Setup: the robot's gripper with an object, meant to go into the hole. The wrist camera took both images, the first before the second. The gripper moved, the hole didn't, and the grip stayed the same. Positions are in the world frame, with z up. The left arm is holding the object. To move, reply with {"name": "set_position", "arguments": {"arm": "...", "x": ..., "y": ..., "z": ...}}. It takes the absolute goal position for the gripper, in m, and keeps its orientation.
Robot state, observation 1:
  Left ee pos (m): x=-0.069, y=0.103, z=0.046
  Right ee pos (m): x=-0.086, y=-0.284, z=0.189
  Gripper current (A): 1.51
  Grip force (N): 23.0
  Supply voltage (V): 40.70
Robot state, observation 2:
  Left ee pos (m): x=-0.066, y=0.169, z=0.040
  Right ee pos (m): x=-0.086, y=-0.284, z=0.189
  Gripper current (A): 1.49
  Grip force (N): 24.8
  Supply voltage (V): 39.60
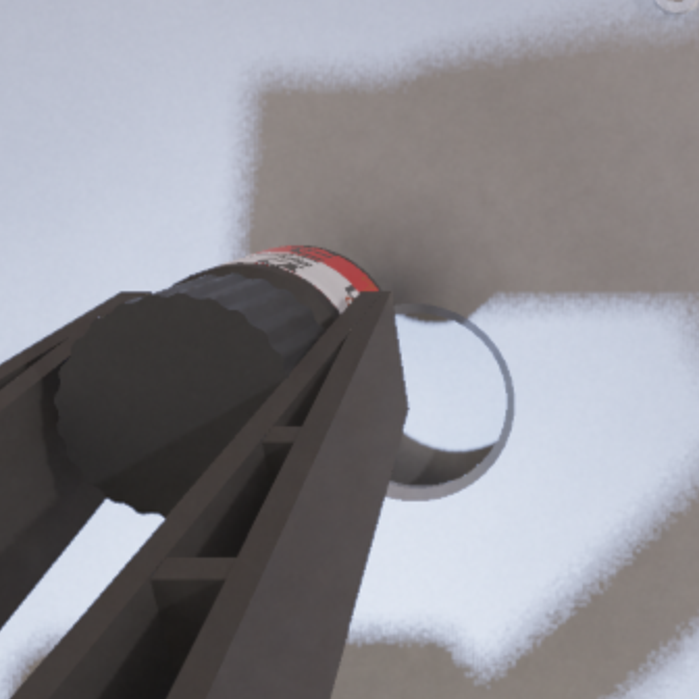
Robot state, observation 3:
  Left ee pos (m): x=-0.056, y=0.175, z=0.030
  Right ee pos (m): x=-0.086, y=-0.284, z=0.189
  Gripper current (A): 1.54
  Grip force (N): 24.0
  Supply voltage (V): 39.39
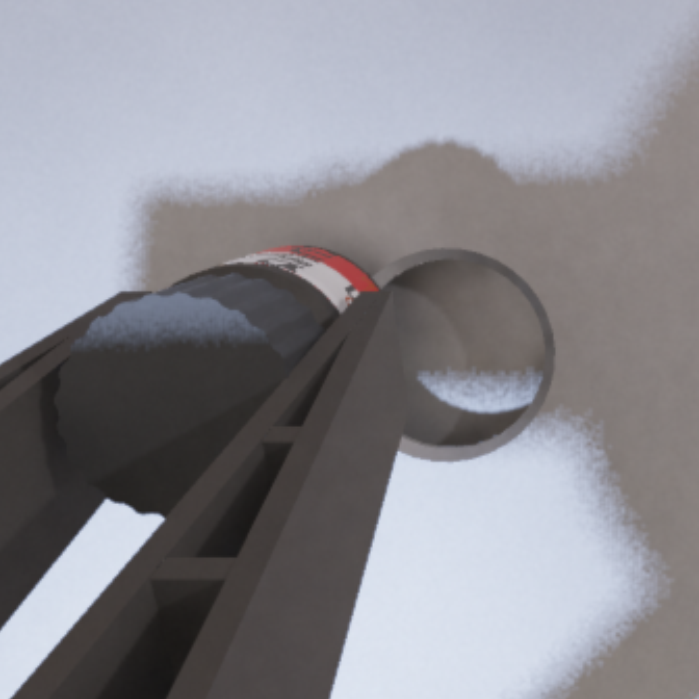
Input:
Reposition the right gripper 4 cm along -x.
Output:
{"name": "set_position", "arguments": {"arm": "right", "x": -0.126, "y": -0.284, "z": 0.189}}
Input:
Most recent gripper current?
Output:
1.54 A
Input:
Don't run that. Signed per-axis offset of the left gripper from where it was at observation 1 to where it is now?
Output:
x=0.013, y=0.072, z=-0.016
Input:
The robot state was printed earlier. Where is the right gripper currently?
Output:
x=-0.086, y=-0.284, z=0.189
